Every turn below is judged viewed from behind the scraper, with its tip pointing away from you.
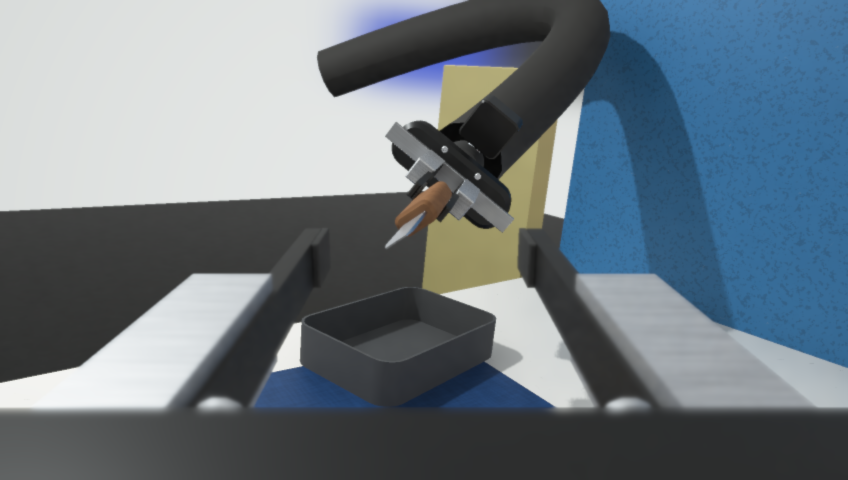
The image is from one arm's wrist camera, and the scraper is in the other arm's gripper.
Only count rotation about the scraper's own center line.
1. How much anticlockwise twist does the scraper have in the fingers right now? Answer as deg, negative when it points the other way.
+17

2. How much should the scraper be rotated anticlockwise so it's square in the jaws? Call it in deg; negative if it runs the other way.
-17
